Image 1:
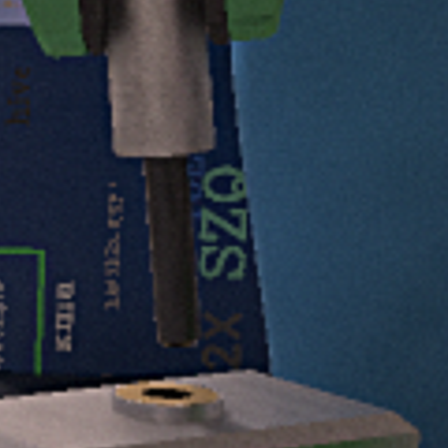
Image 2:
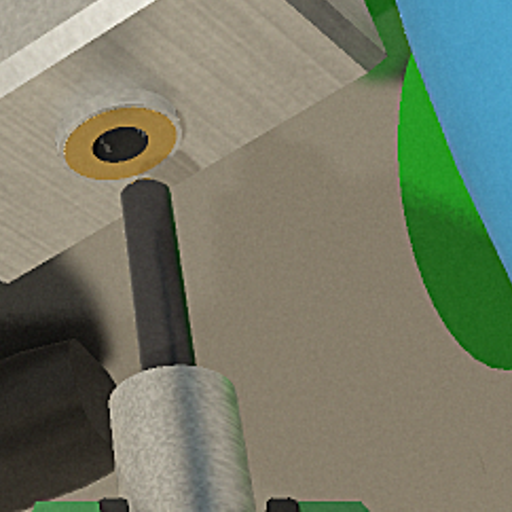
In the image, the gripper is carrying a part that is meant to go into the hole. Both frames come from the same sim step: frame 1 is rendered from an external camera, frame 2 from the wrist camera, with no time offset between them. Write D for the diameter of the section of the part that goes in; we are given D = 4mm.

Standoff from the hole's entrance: 5 mm
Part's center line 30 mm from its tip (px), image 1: (155, 17)

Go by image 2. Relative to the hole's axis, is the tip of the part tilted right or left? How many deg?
Right, 6 degrees

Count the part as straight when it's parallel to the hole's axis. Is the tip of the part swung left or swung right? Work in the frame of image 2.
It's swung right.
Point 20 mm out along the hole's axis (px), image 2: (179, 369)
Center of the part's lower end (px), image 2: (144, 188)
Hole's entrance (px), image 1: (167, 394)
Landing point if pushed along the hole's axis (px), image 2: (132, 142)
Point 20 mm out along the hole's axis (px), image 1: (175, 177)
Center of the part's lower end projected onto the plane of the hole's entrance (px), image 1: (177, 394)
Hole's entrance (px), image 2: (120, 144)
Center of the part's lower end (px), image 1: (179, 345)
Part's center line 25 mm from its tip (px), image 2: (185, 496)

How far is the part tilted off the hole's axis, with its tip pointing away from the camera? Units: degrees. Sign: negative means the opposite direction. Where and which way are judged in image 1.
-1

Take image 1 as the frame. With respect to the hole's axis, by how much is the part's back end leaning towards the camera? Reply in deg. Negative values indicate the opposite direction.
-1
